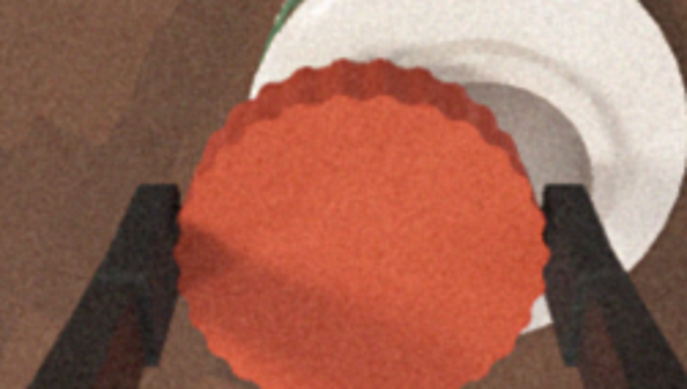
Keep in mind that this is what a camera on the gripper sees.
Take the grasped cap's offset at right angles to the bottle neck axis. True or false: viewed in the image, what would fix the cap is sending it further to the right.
True
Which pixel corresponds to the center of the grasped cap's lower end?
(361, 220)
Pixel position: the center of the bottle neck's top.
(478, 191)
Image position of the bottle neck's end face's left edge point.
(343, 206)
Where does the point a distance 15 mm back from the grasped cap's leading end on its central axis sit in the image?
(361, 268)
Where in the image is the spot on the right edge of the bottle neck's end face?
(612, 177)
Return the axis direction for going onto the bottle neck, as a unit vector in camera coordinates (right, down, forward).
[0.00, -0.51, 0.86]
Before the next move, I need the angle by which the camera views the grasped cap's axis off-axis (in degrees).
29 degrees
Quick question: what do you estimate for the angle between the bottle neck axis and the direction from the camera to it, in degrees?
28 degrees
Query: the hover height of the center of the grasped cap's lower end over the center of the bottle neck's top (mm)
10 mm
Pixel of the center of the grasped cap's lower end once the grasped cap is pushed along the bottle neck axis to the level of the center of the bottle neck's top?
(361, 193)
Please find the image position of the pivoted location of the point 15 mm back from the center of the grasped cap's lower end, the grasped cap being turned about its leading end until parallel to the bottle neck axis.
(360, 268)
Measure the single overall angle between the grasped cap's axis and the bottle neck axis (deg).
0 degrees
